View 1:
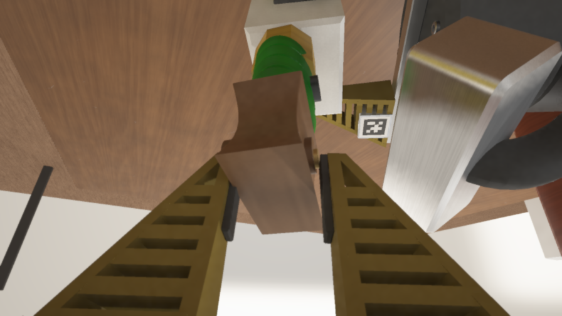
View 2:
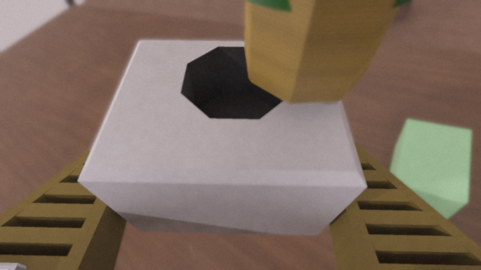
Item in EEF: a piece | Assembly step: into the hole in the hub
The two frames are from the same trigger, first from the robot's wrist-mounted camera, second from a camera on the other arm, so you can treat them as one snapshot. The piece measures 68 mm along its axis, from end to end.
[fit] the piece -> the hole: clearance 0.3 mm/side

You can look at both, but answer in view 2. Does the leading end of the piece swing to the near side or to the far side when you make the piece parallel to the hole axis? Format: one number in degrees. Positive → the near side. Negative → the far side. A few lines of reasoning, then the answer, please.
Leading end at (301, 64)
10 mm back along its center line: (313, 14)
If it were straight, that would be at (313, 14)
The difference has a component of 0.0 px to the near side
At about 3.2 px/mm, that's 0.0 / 3.2 = 0.0 mm
Its rear end leans asin(0.0 / 10) = 0° that way
So: 0
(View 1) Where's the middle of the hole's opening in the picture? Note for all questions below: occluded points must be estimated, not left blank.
(289, 75)
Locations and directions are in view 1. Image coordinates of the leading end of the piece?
(285, 52)
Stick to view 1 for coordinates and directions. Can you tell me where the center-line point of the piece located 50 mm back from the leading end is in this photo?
(281, 144)
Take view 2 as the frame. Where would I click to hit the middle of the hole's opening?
(236, 78)
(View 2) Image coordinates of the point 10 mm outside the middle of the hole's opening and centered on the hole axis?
(235, 34)
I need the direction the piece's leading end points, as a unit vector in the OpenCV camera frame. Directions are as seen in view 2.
[0.00, 0.58, 0.82]
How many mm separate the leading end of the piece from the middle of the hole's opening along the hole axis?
3.9 mm
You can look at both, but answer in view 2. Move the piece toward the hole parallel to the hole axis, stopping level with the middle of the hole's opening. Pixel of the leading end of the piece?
(297, 79)
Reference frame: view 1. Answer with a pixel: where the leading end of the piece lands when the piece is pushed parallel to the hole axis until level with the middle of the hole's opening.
(285, 47)
